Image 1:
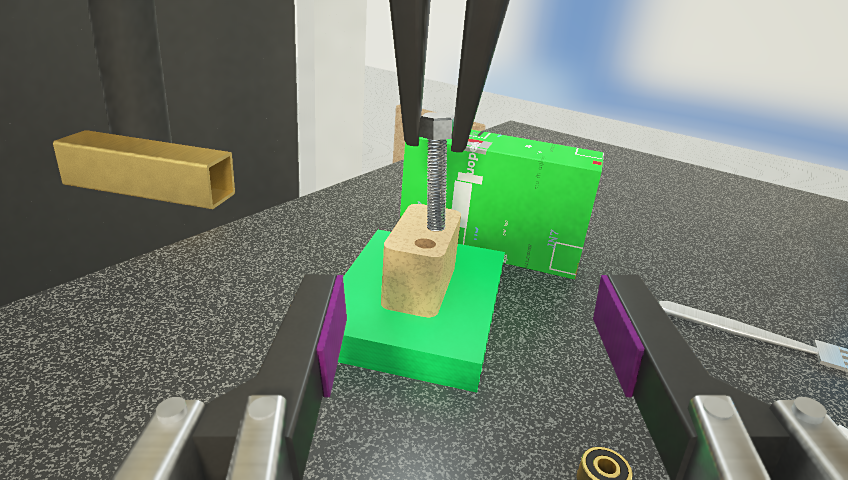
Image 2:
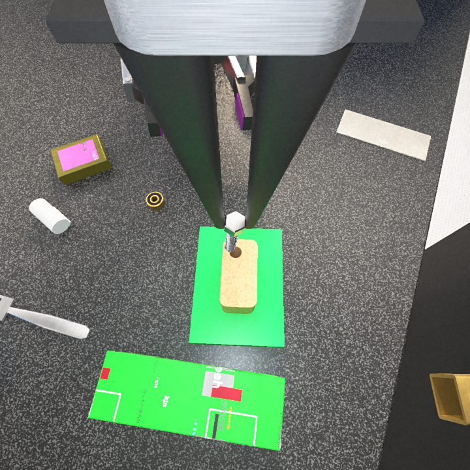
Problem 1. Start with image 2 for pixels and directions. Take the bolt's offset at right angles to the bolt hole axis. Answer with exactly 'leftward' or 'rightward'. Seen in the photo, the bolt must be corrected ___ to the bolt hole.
rightward
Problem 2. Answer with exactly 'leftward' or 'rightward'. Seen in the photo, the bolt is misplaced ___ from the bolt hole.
leftward
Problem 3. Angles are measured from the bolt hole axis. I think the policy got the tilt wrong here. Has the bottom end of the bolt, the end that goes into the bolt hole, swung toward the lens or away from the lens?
away
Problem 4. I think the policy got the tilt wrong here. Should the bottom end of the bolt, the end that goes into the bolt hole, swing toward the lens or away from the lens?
toward
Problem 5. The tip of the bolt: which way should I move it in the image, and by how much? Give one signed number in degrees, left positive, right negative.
-5°
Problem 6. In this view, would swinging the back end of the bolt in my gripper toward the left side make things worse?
No
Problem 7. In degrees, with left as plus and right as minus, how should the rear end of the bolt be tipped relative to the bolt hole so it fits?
+5°
